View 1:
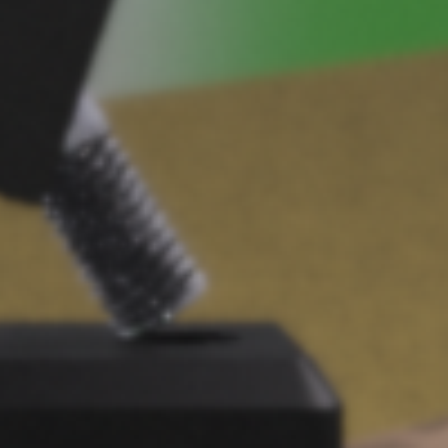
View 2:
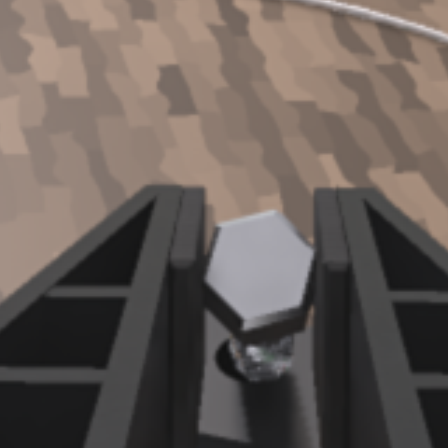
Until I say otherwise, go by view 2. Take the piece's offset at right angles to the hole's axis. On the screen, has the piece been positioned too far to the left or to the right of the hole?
It has been positioned too far to the right.

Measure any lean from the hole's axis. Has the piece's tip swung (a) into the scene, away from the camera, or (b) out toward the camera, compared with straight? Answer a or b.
a

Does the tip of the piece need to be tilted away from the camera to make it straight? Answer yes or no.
no

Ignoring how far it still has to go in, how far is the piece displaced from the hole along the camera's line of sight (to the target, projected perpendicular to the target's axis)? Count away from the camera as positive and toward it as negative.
-1.2 mm

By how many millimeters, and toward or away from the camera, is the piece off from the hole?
1.2 mm toward the camera.

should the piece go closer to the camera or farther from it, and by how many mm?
farther from the camera, 1.2 mm
